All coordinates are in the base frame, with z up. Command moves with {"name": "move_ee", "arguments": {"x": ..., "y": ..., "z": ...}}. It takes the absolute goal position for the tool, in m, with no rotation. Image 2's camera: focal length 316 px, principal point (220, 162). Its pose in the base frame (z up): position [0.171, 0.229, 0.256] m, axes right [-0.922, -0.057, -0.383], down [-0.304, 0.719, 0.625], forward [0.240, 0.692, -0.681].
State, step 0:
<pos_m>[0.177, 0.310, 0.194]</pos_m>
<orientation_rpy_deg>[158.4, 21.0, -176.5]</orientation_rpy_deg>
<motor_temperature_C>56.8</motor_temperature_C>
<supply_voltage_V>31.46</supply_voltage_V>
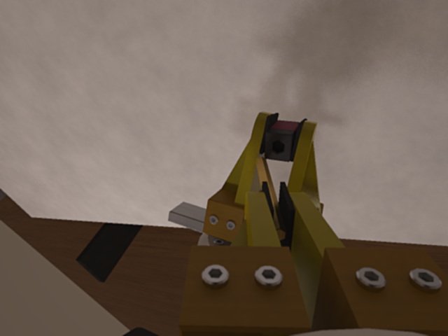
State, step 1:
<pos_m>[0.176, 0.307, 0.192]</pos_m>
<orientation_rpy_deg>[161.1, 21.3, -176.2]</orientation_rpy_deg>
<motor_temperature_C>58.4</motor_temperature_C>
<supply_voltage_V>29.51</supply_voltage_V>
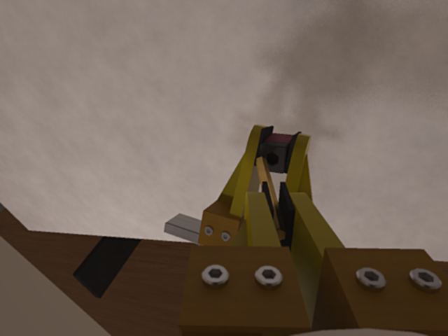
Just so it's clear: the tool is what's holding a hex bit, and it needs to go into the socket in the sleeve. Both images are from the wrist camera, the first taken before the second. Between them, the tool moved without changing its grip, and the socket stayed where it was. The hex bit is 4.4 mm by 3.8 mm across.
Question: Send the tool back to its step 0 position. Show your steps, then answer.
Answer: Now at [0.176, 0.307, 0.192]
Move by [0.001, 0.003, 0.002]
x: 0.176 + 0.001 = 0.177
y: 0.307 + 0.003 = 0.310
z: 0.192 + 0.002 = 0.194
Answer: {"name": "move_ee", "arguments": {"x": 0.177, "y": 0.310, "z": 0.194}}
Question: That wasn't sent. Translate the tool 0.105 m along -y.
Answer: {"name": "move_ee", "arguments": {"x": 0.176, "y": 0.202, "z": 0.192}}
